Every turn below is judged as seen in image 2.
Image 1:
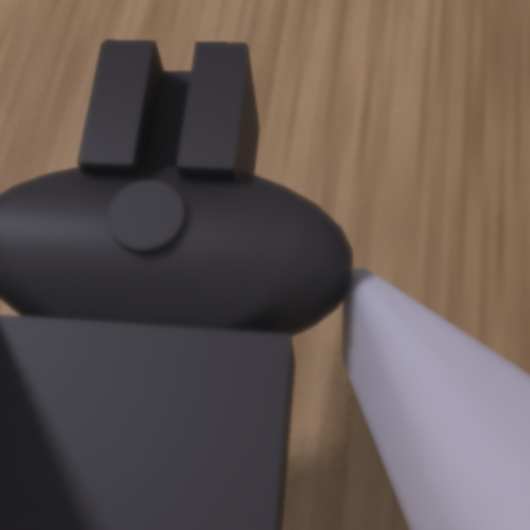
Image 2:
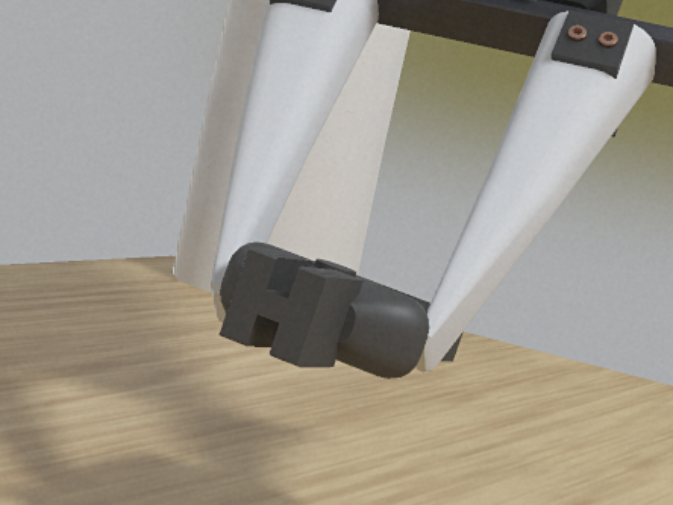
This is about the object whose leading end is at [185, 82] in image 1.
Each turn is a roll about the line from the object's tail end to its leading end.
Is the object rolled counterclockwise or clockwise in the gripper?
clockwise
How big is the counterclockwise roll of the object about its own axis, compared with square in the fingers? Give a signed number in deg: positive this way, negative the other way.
-6
